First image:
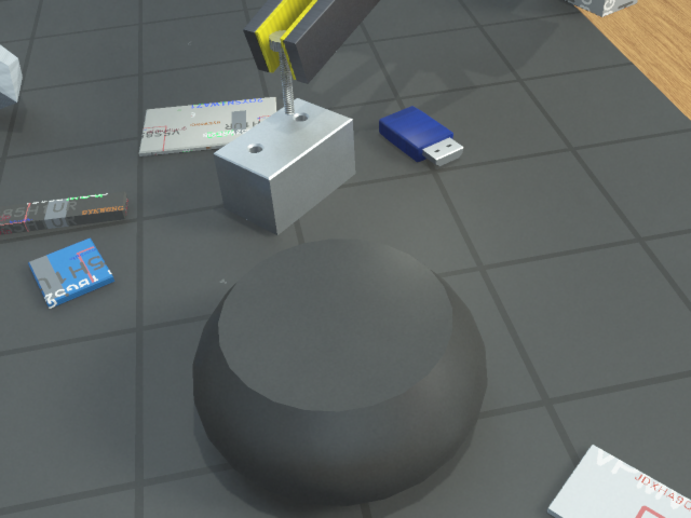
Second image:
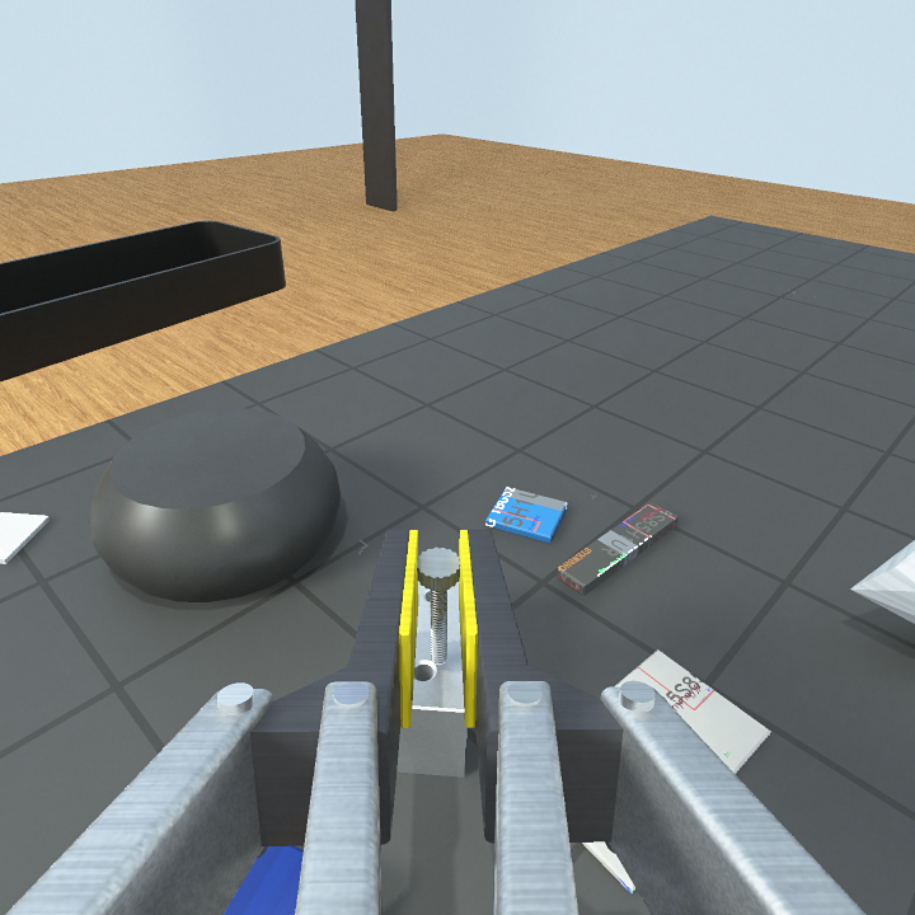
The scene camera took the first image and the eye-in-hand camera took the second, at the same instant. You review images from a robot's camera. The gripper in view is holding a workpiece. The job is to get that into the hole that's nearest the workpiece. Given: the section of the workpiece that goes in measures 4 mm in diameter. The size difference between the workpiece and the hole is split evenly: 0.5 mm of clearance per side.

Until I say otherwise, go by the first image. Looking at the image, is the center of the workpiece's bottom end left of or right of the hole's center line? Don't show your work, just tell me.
Left

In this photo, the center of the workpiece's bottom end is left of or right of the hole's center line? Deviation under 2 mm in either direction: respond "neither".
Left

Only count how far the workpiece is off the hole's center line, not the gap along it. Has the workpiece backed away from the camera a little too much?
Yes

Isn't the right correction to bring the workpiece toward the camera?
Yes
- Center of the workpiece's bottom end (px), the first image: [289, 113]
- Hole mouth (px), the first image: [301, 117]
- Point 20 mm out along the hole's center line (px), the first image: [296, 69]
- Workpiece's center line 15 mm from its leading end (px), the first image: [286, 77]
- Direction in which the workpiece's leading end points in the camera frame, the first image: [0.04, 0.74, 0.67]
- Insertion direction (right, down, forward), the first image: [0.05, 0.74, 0.67]
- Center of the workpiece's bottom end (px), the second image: [439, 658]
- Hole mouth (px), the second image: [423, 670]
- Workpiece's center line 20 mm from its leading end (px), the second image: [438, 599]
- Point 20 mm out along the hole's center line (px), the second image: [422, 611]
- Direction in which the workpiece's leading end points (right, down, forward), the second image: [-0.01, 0.83, 0.56]
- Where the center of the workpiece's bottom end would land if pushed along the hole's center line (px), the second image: [438, 663]
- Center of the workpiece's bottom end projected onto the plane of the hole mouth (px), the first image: [290, 117]

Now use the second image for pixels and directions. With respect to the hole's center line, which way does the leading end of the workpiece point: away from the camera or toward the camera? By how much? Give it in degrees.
0.9 deg away
